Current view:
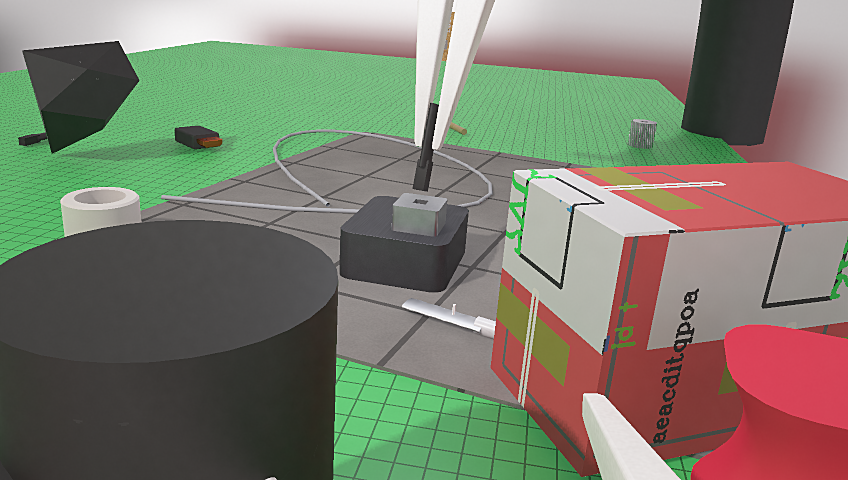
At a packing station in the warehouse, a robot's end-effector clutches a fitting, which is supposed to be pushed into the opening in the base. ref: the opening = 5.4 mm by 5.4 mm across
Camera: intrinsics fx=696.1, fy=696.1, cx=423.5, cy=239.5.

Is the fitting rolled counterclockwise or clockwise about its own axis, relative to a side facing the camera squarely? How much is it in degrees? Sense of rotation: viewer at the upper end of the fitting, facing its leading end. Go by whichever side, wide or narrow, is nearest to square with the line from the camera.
Can't tell exactly from this view: probably between 58.0° clockwise and 19.0° clockwise. A closer look or another angle would help.

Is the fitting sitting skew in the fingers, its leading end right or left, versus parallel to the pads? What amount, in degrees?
0.0°

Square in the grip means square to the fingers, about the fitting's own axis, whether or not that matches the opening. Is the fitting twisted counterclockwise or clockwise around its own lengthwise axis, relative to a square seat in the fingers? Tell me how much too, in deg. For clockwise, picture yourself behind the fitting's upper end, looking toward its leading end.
Hard to tell from this view: probably between 42.0° clockwise and 3.0° clockwise. I'd look again from closer, or from another side.

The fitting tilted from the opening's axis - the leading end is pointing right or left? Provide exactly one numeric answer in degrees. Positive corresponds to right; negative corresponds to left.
-6.8

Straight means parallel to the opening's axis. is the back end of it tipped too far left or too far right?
right

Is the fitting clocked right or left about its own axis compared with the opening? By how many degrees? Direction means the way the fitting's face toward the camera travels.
Unclear from this view: probably between 35.0° left and 4.0° right. A closer look or another angle would help.

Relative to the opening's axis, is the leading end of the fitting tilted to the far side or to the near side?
near side

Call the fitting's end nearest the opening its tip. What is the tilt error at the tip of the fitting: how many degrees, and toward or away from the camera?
16.9° toward the camera

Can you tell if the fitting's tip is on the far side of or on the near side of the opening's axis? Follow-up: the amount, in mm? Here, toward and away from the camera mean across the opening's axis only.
far side, 6.8 mm

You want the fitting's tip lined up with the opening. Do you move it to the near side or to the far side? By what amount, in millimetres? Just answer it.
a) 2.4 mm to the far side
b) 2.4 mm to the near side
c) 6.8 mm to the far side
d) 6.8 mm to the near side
d

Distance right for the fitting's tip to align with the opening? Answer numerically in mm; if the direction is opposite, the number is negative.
0.6
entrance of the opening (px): (420, 201)
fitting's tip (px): (420, 190)
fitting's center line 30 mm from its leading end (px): (433, 118)
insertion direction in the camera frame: [-0.07, 0.93, 0.35]
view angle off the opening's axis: 72.5°
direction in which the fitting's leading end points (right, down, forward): [-0.19, 0.98, 0.06]
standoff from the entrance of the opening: 2.7 mm
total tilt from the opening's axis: 18.2°
